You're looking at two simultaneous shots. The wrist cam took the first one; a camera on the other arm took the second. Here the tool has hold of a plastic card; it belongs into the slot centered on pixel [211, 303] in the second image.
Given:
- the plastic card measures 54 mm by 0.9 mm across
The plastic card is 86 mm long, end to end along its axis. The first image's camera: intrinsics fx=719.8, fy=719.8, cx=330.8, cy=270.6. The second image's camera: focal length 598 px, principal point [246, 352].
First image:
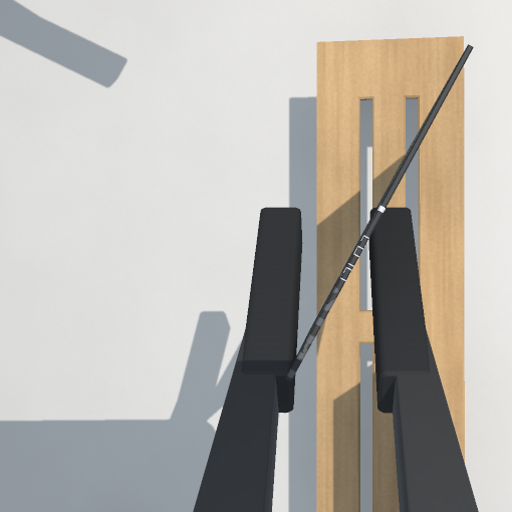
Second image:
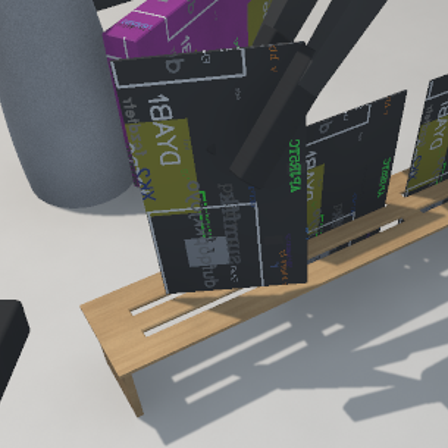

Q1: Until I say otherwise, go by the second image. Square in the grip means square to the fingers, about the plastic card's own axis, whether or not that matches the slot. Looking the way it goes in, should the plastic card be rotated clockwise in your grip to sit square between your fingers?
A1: No
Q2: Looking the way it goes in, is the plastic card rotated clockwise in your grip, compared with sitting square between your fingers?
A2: Yes
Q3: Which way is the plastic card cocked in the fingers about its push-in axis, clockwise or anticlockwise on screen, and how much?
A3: clockwise, 29°
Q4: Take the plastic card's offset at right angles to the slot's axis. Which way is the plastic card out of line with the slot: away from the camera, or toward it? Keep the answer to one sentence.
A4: It is out of line away from the camera.
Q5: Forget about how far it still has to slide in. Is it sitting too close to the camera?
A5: No
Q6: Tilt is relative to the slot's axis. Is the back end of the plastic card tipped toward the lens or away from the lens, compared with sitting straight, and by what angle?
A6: Away from the lens, 6°
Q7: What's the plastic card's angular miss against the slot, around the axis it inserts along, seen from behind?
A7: 29 degrees clockwise
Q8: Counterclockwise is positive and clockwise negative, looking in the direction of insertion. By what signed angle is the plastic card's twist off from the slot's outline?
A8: -29°
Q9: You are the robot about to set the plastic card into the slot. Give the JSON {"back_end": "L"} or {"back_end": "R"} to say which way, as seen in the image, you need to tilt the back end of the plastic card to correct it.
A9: {"back_end": "R"}
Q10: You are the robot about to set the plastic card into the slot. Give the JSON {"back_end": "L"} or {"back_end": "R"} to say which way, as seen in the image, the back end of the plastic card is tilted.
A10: {"back_end": "L"}
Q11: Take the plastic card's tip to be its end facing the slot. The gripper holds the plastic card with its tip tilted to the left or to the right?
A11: The tip is tilted to the right.
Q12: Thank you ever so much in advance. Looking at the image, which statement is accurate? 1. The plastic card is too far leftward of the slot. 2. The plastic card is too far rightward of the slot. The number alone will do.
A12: 2
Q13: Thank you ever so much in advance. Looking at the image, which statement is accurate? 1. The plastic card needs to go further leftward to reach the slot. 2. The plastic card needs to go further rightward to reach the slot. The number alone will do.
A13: 1
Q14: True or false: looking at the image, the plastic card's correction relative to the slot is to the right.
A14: False
